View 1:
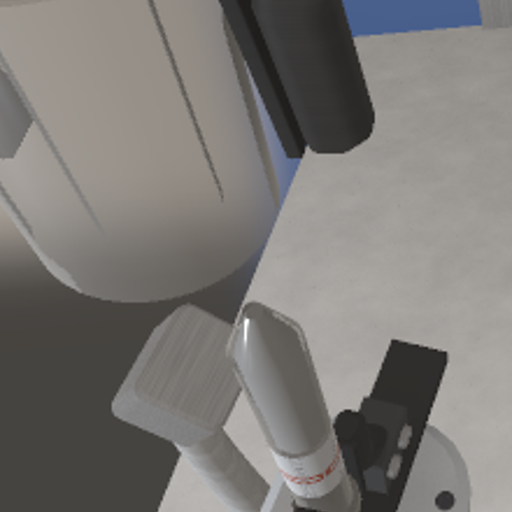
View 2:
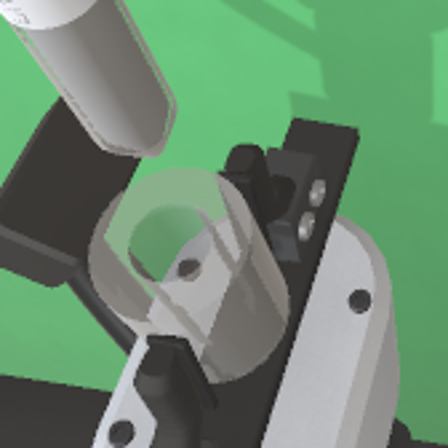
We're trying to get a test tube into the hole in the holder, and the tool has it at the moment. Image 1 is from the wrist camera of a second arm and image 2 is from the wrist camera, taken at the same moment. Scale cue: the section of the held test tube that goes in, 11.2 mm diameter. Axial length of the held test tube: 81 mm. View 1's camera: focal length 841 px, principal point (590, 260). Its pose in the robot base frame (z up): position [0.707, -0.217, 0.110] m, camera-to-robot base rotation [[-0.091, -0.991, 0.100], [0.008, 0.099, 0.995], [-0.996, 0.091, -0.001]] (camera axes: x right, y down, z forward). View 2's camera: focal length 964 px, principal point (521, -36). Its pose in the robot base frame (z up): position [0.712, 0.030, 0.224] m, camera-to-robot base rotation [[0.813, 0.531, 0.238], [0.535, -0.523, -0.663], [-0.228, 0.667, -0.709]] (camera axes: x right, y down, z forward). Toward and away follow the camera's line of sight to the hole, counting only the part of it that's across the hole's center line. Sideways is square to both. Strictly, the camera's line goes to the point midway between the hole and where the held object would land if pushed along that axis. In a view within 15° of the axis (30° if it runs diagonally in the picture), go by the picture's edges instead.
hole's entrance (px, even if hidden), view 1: (160, 206)
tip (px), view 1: (252, 309)
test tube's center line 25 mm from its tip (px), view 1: (283, 390)
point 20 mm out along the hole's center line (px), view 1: (205, 301)
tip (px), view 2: (154, 148)
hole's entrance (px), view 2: (171, 241)
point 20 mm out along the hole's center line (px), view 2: (135, 191)
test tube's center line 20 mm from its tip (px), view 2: (110, 78)
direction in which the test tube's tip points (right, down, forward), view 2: [-0.04, 0.59, 0.81]
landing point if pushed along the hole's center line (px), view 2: (198, 220)
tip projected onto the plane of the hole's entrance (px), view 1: (205, 188)
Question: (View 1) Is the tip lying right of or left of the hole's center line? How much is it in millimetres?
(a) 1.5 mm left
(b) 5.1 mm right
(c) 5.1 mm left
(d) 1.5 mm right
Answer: b
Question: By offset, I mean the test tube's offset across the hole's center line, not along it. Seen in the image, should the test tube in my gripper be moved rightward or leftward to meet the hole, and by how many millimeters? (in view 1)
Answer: Leftward, 5.1 mm
